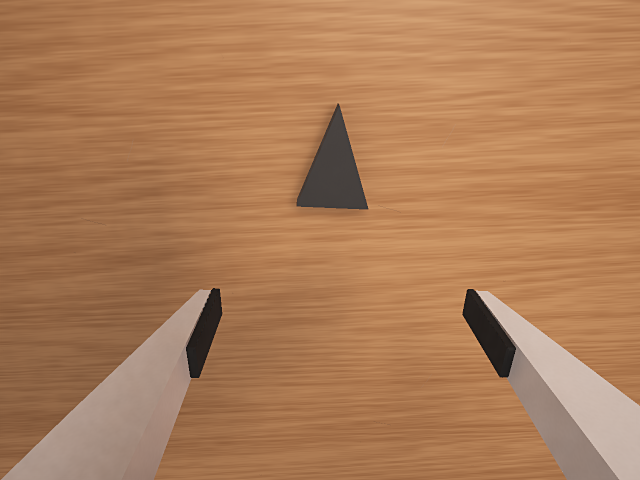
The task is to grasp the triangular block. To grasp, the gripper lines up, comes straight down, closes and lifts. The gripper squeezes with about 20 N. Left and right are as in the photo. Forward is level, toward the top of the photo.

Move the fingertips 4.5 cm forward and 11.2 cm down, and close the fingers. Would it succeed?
Yes.

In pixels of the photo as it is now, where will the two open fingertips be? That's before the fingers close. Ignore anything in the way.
[258, 109] and [402, 111]
